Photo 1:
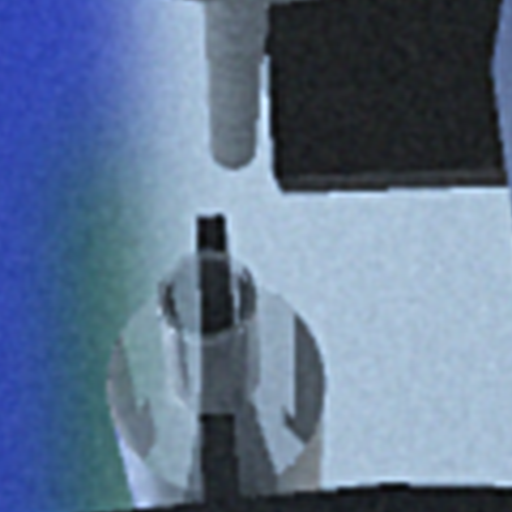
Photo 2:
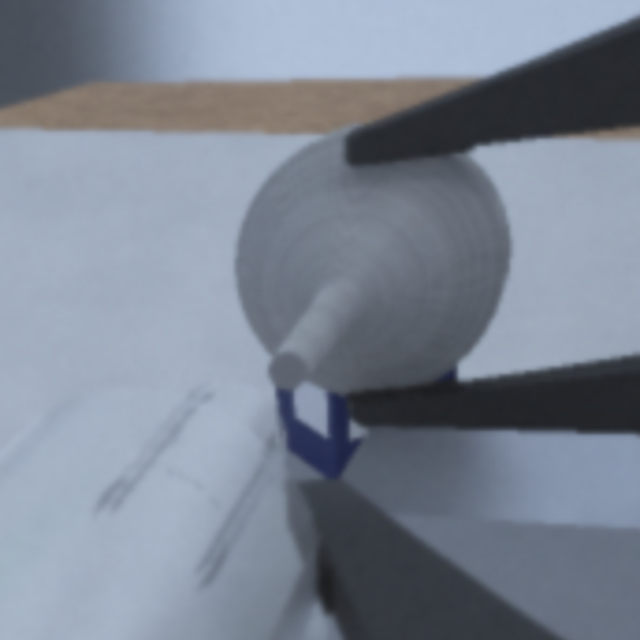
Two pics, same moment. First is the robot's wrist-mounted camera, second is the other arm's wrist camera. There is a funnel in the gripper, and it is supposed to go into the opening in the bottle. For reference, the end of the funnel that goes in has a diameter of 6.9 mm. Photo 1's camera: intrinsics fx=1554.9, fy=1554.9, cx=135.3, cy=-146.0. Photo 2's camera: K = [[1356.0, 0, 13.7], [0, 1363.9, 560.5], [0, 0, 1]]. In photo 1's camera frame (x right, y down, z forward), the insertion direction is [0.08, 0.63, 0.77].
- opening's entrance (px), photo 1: (206, 295)
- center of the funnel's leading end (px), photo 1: (233, 149)
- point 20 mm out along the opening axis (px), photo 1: (199, 230)
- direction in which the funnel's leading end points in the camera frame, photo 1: [0.04, 0.63, 0.77]
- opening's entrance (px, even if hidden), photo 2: (227, 436)
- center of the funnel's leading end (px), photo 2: (287, 371)
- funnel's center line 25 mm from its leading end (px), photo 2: (321, 326)
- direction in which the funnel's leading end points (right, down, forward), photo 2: [-0.38, 0.40, -0.84]
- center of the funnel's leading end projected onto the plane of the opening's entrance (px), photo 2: (218, 475)
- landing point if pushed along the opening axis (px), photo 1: (242, 284)

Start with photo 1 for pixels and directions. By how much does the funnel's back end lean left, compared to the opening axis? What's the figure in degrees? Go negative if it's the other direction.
-2.3

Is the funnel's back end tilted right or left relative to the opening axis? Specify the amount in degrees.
2.3° right
